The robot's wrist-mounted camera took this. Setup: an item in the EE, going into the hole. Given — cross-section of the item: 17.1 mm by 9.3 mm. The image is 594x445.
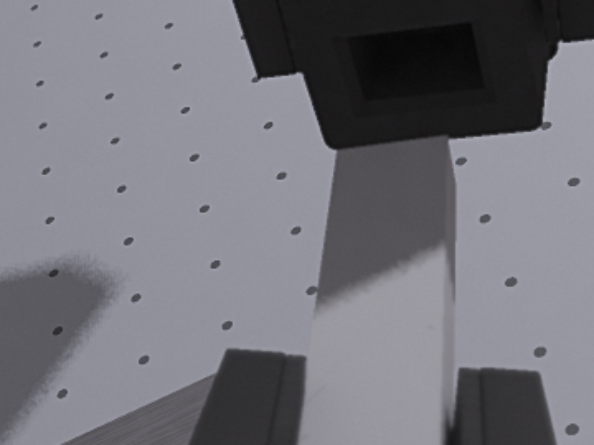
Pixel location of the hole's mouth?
(414, 69)
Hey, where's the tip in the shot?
(397, 166)
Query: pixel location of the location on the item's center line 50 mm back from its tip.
(381, 380)
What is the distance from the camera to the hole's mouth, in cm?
23.0 cm
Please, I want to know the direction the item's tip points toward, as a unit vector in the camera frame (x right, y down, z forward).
[0.07, -0.65, 0.76]
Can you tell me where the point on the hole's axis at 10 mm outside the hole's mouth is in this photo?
(407, 106)
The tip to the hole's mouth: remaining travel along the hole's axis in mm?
22.8 mm
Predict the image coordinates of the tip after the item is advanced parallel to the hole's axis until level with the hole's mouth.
(415, 78)
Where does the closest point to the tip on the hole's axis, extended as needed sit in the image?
(396, 157)
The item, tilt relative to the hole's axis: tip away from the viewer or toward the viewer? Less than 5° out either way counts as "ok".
away
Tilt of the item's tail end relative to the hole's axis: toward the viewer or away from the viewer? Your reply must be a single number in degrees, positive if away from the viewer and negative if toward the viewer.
-8
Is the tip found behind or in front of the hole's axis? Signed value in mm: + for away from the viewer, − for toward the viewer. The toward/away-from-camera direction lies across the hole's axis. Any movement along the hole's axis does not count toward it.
1.7
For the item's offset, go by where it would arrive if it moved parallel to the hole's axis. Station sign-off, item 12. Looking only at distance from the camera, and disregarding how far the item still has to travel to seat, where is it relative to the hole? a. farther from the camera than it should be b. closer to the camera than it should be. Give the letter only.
a
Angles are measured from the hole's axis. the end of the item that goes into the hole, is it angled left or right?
left
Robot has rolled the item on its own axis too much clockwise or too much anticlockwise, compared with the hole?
clockwise
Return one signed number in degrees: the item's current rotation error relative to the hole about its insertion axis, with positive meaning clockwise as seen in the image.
2
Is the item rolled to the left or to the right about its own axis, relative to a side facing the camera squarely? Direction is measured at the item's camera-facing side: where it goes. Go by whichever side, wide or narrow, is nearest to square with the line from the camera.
left
